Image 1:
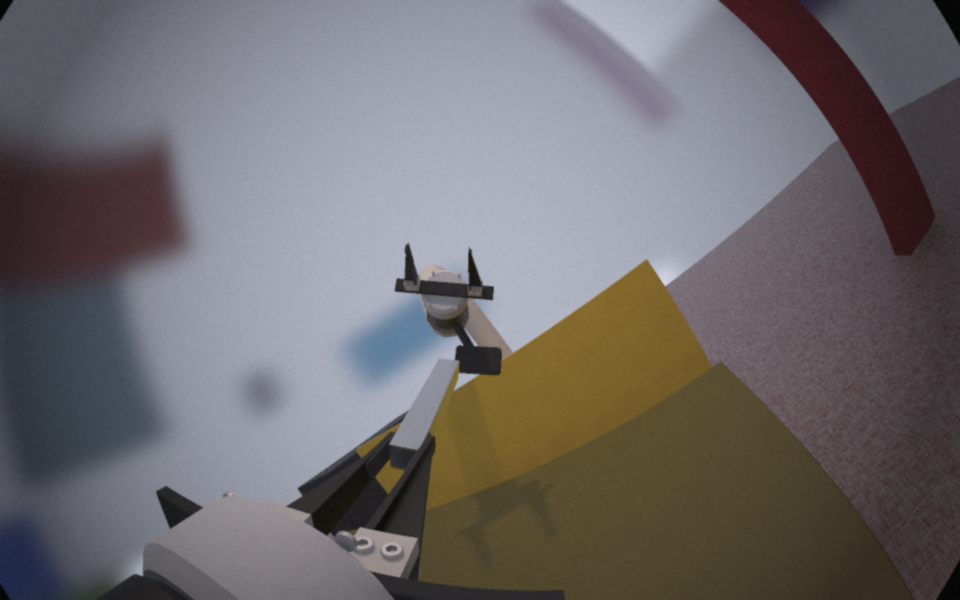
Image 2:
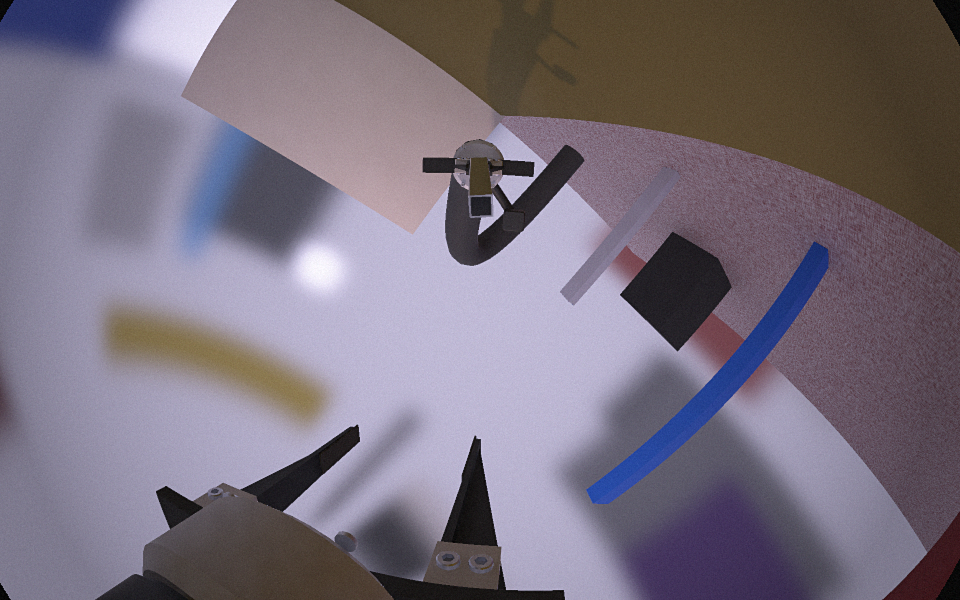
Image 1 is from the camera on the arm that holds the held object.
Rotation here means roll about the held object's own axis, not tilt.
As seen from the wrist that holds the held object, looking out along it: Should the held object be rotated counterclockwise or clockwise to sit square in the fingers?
counterclockwise
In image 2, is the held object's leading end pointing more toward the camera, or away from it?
toward
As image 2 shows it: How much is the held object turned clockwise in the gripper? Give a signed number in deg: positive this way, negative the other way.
-5
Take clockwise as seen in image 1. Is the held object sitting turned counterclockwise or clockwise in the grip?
clockwise
